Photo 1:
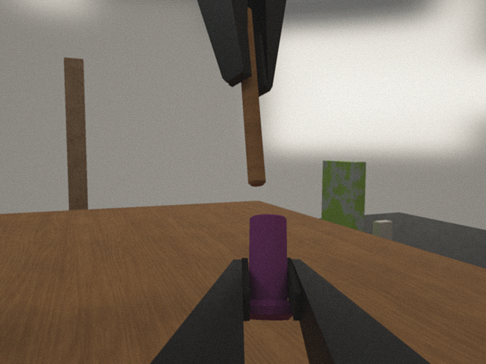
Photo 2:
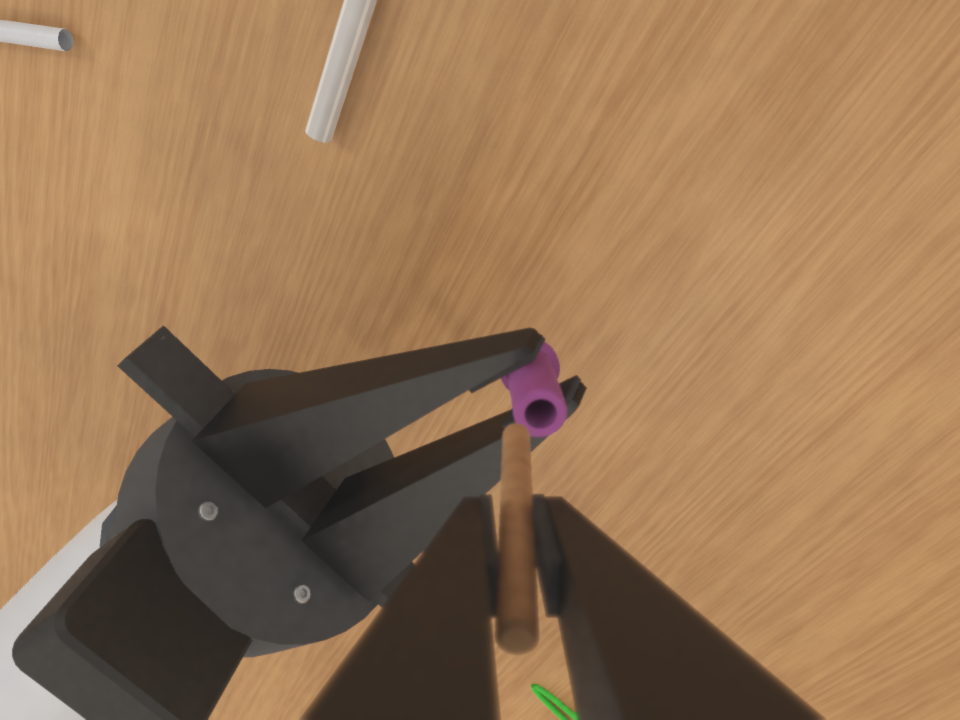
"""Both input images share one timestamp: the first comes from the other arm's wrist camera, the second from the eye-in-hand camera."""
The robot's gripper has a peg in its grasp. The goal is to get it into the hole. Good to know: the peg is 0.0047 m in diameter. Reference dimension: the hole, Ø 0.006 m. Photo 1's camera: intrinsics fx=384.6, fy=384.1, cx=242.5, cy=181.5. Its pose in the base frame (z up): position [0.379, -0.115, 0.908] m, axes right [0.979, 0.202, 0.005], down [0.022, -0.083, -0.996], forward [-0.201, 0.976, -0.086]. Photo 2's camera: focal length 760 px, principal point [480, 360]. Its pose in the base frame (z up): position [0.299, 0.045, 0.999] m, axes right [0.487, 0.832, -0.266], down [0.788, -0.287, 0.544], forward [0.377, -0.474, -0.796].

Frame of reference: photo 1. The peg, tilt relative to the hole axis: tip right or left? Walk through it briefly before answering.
Tip at [257, 185]
20 mm back along its center line: [251, 115]
If it were straight, that would be at [257, 116]
The difference has a component of 5.9 px left
At about 3.6 px/mm, that's 5.9 / 3.6 = 1.6 mm
Its back end leans asin(1.6 / 20) = 5° that way, so its tip points right
=> right
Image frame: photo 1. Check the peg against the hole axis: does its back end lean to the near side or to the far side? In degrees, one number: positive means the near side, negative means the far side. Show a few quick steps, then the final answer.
Tip at [257, 185]
20 mm back along its center line: [251, 115]
If it were straight, that would be at [257, 116]
The difference has a component of 0.9 px to the near side
At about 1.64 px/mm, that's 0.9 / 1.64 = 0.5 mm
Its back end leans asin(0.5 / 20) = 1° that way, so its tip points to the far side
=> 1
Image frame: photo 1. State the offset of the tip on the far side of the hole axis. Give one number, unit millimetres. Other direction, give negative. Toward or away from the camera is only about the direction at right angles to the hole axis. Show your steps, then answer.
Photo 1: tip at [257, 185], hole at [268, 217]
Photo 2: tip at [516, 434], hole at [540, 413]
Let g be the gap along the axis, d the offset away from photo 1's camera, and s the offset to the right in photo 1
s ≈ -2.9 mm
In photo 1 it looks 8.5 mm out along the axis: 0.98 g - 0.2 d = 8.5
In photo 2 it looks -5.0 mm across the axis (right is positive): 0.92 d + 0.39 s = -5.0
Solving: g = 7.8 mm, d = -4.2 mm
=> -4.2
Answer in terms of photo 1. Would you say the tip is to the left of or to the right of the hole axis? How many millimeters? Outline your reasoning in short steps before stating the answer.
Tip at [257, 185], hole at [268, 217]
Gap along the axis ≈ 7.9 mm
Pushed straight in, it lands at [256, 214]
Its miss has a component of 11.1 px left
Scale that way ≈ 3.82 px/mm
Offset = 11.1 / 3.82 = 2.9 mm
=> 2.9 mm left
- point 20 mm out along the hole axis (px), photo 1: [268, 148]
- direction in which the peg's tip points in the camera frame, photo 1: [0.06, 0.96, -0.27]
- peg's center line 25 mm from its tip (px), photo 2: [516, 504]
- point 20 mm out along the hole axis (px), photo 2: [553, 466]
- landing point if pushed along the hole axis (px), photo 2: [513, 415]
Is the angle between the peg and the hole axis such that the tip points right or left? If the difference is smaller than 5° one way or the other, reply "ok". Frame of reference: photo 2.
ok
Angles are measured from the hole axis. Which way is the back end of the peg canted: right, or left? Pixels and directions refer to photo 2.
It's canted left.
